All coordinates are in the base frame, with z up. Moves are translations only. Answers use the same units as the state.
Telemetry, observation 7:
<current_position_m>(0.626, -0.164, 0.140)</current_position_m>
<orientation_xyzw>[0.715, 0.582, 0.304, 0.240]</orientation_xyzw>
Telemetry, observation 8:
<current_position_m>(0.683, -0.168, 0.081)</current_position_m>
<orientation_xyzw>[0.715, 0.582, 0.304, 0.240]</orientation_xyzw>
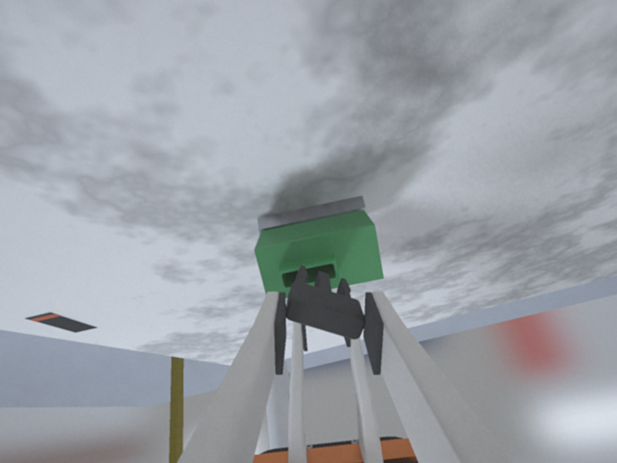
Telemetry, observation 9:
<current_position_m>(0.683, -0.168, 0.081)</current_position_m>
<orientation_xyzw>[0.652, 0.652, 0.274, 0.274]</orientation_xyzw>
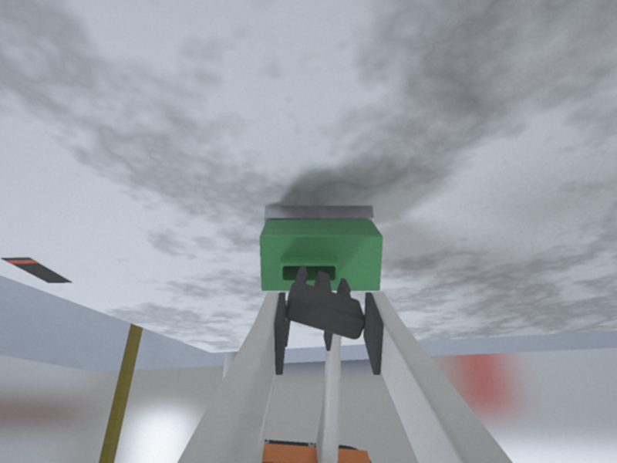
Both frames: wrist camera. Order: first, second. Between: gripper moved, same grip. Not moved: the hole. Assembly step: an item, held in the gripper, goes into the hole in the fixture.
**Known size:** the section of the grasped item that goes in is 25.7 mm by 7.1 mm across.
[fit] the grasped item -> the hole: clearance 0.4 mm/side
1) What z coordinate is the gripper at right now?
0.081 m
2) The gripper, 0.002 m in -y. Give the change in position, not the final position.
(0.000, -0.002, 0.000)
